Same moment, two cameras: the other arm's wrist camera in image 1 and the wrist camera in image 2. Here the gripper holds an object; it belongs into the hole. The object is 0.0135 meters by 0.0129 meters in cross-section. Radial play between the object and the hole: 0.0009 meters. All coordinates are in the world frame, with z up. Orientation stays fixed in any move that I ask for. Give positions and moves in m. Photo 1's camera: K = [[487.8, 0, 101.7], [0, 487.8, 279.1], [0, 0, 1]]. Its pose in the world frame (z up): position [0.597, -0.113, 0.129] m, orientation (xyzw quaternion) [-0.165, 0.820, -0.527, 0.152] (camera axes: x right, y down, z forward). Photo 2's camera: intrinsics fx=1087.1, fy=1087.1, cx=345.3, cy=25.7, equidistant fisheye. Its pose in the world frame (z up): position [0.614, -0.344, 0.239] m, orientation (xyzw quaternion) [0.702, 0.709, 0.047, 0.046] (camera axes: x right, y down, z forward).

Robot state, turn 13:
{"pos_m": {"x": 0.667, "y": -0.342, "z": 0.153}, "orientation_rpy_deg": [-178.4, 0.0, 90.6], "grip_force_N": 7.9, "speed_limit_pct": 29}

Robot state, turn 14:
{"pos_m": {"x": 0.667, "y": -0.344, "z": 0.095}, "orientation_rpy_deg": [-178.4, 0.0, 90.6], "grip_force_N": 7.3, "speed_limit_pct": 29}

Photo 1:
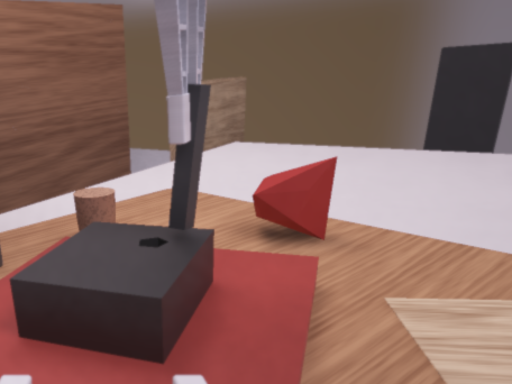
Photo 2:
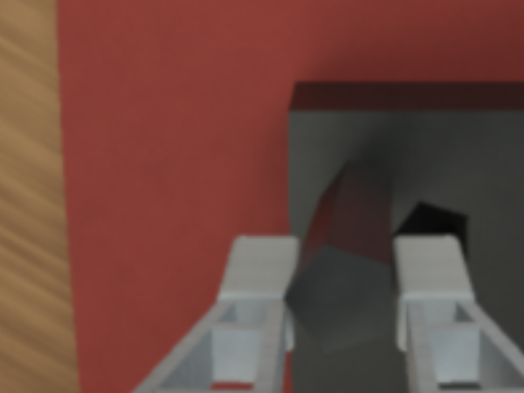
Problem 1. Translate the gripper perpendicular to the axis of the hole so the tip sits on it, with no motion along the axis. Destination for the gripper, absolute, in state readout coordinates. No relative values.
{"x": 0.677, "y": -0.330, "z": 0.095}
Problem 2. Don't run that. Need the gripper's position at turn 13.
{"x": 0.667, "y": -0.342, "z": 0.153}
